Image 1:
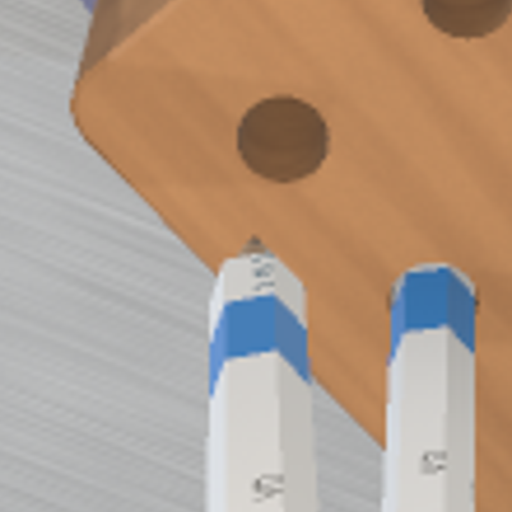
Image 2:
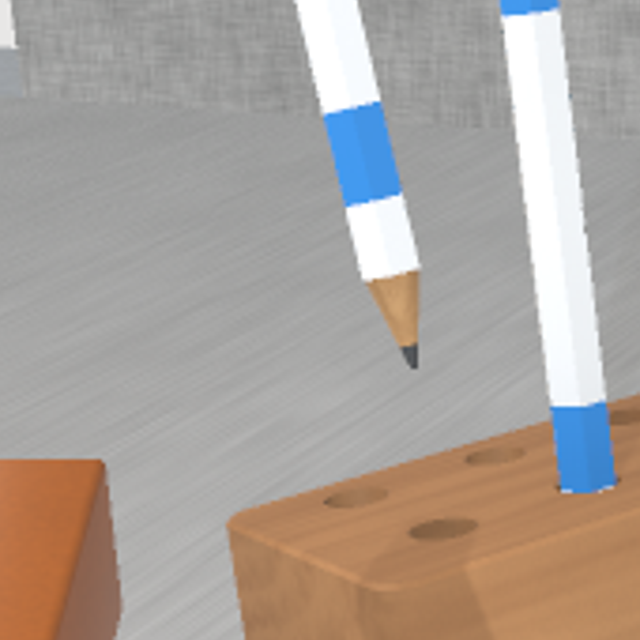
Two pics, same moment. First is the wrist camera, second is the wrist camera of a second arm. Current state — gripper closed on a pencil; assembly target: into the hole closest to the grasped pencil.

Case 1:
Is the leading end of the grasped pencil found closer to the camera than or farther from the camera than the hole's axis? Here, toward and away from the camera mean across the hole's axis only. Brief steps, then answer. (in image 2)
Image 2: leading end at (414, 368), hole at (443, 528)
Image 1: leading end at (254, 241), hole at (282, 139)
Let g be the gap along the axis, d the offset away from image 2's camera, and s the offset to the right in image 2
s ≈ -0.9 mm
In image 2 it looks 22.2 mm out along the axis: 0.95 g + 0.3 d = 22.2
In image 1 it looks -1.5 mm across the axis (right is positive): 0.95 d + 0.31 s = -1.5
Solving: g = 23.8 mm, d = -1.3 mm
Answer: Closer
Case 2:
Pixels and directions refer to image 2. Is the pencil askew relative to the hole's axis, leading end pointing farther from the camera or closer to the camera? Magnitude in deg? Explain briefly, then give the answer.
If it were straight, the pencil would be seen about 77° from end-on
It's seen about 83° from end-on
Its back end leans 83 - 77 = 6° farther from the camera, so its leading end points closer to the camera
Answer: Closer, 6 degrees
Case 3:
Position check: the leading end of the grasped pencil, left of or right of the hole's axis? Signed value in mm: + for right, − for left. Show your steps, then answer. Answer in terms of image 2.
Leading end at (414, 368), hole at (443, 528)
Gap along the axis ≈ 23.7 mm
Pushed straight in, it lands at (437, 532)
Its miss has a component of 6.5 px left
Scale that way ≈ 7.18 px/mm
Offset = 6.5 / 7.18 = 0.9 mm
Answer: -0.9
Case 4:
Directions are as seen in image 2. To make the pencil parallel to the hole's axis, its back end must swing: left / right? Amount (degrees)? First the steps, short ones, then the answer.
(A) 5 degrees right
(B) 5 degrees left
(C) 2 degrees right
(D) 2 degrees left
Leading end at (414, 368)
30 mm back along its center line: (363, 153)
If it were straight, that would be at (384, 151)
The difference has a component of 21.1 px left
At about 7.46 px/mm, that's 21.1 / 7.46 = 2.8 mm
Its back end leans asin(2.8 / 30) = 5° that way, so its leading end points right
Answer: A
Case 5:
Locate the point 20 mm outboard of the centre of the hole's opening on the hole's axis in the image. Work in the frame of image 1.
(272, 229)
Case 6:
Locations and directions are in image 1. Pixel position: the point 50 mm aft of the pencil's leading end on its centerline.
(261, 464)
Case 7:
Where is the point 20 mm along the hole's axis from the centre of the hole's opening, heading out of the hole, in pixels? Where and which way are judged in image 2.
(424, 391)
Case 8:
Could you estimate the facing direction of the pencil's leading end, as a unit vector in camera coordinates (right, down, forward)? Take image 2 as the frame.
[0.22, 0.97, 0.13]
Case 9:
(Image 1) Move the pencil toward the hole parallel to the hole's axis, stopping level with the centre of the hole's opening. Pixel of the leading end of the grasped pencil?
(268, 134)
